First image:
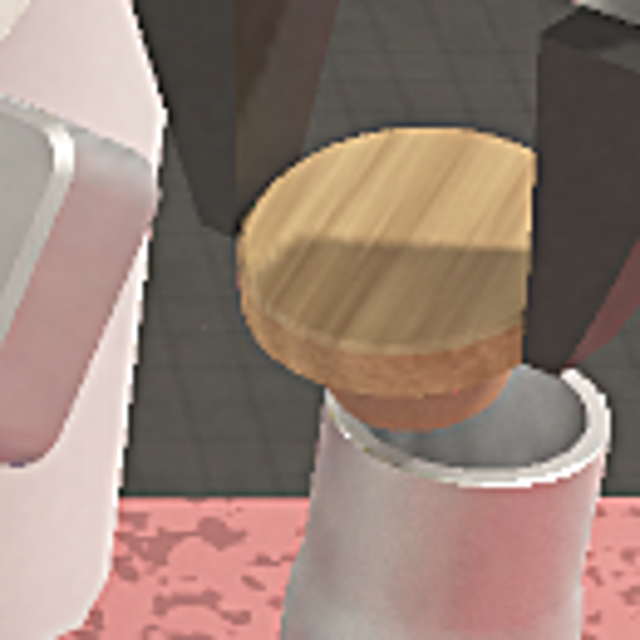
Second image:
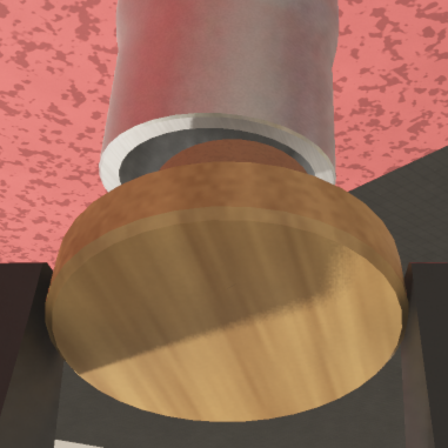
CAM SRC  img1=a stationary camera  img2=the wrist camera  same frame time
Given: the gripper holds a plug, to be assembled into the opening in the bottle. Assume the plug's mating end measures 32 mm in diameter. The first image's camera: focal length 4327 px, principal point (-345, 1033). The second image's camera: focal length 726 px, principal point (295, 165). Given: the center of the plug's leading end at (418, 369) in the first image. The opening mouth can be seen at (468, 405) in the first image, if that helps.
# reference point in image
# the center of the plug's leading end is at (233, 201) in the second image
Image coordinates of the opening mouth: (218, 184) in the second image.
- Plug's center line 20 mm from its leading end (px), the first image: (411, 253)
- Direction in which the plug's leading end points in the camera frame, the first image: [0.18, 0.64, 0.75]
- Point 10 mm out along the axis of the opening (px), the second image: (215, 239)
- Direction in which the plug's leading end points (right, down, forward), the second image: [-0.05, -0.68, 0.73]
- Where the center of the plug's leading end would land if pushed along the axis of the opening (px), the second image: (235, 153)
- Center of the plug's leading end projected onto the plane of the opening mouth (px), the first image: (409, 422)
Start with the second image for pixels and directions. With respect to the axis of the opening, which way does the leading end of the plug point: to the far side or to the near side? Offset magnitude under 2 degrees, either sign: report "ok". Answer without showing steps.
Far side
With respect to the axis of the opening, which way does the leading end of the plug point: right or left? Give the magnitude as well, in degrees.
Left, 1 degree
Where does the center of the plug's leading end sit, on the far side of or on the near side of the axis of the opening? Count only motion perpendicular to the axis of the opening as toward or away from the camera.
Near side
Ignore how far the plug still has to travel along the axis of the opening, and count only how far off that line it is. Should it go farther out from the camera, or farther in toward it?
Farther out from the camera, 9.5 mm.
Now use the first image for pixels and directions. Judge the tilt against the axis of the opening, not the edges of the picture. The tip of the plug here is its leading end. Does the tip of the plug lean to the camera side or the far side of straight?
It leans to the far side, by 12°.
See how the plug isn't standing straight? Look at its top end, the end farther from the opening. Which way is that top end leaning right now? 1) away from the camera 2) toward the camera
2
